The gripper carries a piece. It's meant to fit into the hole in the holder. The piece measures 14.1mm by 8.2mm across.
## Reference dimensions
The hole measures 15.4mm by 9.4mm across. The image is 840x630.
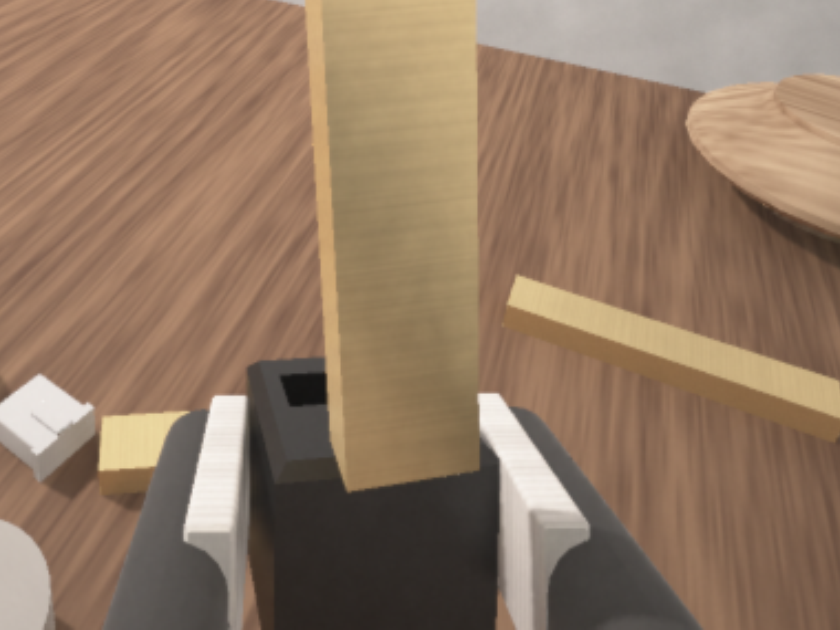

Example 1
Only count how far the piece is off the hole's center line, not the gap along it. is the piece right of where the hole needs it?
yes
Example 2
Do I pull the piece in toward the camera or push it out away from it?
Push it out away from the camera, 31 mm.
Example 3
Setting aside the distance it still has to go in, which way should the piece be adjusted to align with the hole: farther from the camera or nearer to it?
Farther
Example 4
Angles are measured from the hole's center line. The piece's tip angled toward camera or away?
away
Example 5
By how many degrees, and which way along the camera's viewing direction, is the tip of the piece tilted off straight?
7° away from the camera
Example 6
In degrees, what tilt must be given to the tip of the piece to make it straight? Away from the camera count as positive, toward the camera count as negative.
-7°
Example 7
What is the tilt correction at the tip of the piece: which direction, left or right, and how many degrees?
Left, 3°
